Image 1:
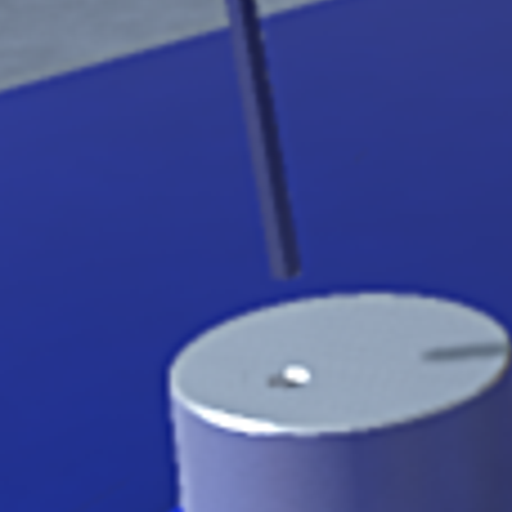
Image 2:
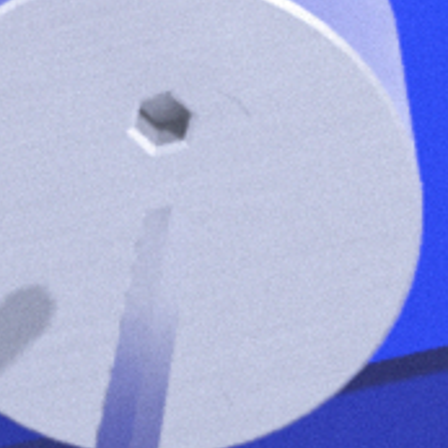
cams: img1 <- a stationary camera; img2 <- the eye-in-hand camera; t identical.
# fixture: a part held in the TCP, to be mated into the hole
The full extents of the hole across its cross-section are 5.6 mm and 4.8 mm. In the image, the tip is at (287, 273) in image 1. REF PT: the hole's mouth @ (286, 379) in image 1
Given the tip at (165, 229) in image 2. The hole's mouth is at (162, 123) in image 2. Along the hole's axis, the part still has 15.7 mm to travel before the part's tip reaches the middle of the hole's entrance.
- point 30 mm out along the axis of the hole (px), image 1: (268, 188)
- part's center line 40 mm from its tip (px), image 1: (245, 25)
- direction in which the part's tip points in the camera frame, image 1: [0.13, 0.93, 0.34]
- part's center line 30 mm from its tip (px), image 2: (138, 376)
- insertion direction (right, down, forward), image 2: [-0.01, -0.31, 0.95]
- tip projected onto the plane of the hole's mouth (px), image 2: (171, 150)
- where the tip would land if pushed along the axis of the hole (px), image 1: (296, 372)
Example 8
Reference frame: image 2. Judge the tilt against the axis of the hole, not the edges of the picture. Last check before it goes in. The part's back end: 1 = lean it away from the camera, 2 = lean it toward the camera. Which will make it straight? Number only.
1
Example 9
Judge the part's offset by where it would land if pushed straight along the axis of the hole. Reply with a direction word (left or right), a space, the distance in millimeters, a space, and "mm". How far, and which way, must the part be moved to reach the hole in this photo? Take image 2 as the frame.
left 1.1 mm
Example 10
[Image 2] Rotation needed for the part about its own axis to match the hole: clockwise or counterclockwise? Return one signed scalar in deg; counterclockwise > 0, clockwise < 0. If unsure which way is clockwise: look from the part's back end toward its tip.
0
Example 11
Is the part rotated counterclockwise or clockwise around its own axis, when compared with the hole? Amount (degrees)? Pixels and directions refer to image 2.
0 degrees
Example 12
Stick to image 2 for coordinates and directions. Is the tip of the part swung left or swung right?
It's swung right.
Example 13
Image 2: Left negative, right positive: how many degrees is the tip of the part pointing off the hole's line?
2°
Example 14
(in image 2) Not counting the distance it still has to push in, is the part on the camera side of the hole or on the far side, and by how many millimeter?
On the far side, 2.7 mm.
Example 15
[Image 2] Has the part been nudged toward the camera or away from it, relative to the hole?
Away from it
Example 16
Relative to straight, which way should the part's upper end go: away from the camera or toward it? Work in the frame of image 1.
Its upper end should go away from the camera.
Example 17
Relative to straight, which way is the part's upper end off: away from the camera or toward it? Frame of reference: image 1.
Its upper end is off toward the camera.
